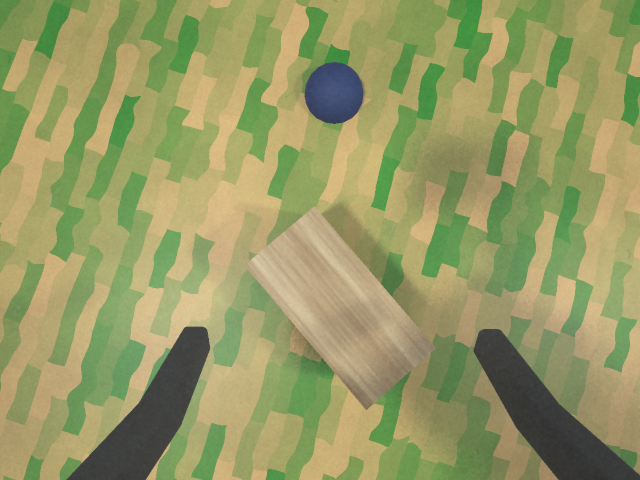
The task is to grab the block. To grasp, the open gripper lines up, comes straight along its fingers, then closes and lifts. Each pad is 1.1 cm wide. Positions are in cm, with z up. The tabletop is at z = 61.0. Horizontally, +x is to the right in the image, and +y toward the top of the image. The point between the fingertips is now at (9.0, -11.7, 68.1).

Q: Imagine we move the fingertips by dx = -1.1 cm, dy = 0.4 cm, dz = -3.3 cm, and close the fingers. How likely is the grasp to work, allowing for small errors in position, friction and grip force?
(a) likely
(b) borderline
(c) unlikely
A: c

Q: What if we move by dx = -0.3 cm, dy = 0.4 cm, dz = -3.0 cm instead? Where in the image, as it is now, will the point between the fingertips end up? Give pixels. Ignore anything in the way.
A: (328, 313)

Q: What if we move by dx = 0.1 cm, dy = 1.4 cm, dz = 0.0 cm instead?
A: (346, 296)
